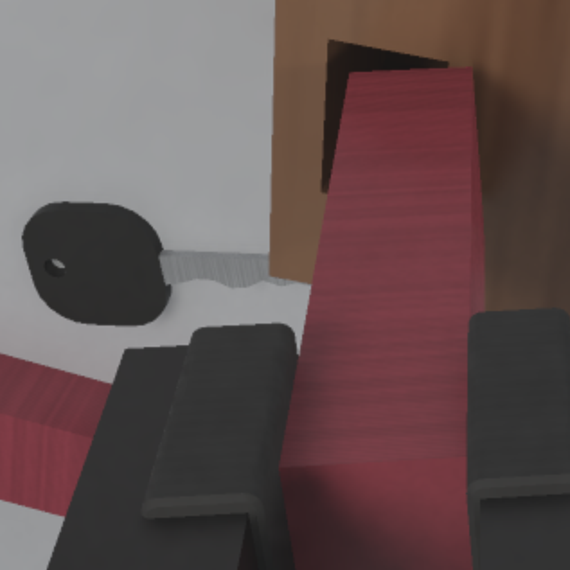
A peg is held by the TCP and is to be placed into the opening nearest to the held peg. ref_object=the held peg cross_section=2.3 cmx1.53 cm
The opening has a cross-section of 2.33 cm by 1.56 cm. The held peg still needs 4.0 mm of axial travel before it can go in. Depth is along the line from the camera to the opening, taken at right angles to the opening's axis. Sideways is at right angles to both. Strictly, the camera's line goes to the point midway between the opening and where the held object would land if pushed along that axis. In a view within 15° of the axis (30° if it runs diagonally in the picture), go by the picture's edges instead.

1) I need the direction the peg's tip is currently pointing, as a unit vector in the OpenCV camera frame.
[-0.07, -0.53, 0.85]

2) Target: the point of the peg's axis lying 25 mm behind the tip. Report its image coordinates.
[411, 246]

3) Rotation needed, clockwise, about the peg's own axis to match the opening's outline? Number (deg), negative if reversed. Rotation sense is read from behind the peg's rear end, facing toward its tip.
10

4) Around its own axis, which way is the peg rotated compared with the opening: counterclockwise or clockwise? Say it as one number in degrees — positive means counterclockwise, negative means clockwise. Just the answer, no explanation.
10

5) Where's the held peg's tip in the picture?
[418, 153]

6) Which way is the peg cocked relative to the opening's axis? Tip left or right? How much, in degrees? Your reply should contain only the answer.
7° left

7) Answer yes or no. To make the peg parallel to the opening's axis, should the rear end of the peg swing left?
yes

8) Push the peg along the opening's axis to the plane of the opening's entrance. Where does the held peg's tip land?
[425, 137]

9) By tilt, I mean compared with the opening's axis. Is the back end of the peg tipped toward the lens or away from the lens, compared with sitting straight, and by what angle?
Toward the lens, 9°

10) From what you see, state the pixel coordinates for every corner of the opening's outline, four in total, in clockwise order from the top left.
[327, 38], [449, 61], [434, 214], [320, 192]

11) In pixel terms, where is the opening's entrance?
[382, 129]

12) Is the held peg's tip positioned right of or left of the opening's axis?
right

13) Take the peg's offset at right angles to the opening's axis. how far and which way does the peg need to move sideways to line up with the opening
5 mm left
